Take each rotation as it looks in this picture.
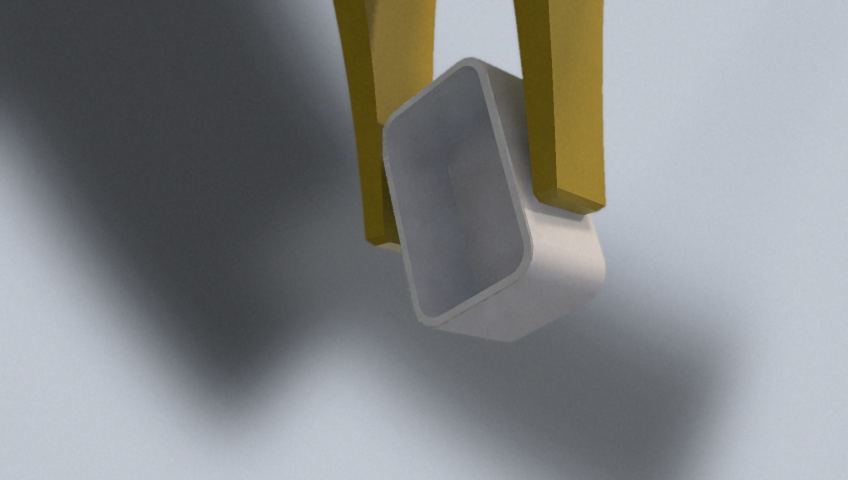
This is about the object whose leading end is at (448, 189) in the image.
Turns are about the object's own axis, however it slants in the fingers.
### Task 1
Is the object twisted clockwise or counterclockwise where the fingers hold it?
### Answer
counterclockwise

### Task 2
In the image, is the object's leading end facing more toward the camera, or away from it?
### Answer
toward

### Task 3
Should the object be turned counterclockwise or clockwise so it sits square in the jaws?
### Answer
clockwise
